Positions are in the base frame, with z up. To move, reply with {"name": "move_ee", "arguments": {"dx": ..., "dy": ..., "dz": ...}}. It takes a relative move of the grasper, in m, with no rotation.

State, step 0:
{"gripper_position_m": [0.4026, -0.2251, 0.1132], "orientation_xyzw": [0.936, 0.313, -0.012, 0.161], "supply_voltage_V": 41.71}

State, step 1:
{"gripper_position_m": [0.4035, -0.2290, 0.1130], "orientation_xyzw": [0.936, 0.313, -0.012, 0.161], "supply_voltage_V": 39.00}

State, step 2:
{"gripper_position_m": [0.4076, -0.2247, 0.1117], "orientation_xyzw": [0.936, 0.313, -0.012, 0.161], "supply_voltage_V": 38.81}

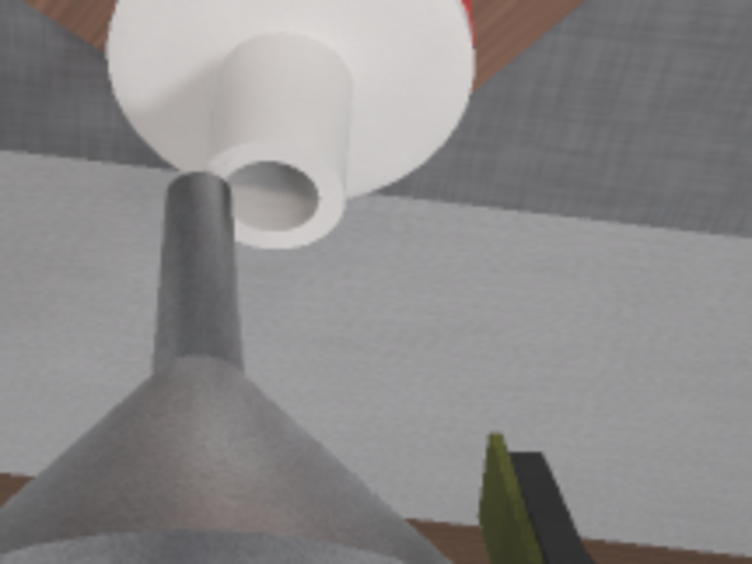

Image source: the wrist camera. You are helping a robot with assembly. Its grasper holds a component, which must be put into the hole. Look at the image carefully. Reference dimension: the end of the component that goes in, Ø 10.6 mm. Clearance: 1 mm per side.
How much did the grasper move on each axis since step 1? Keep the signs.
[0.0041, 0.0043, -0.0013]
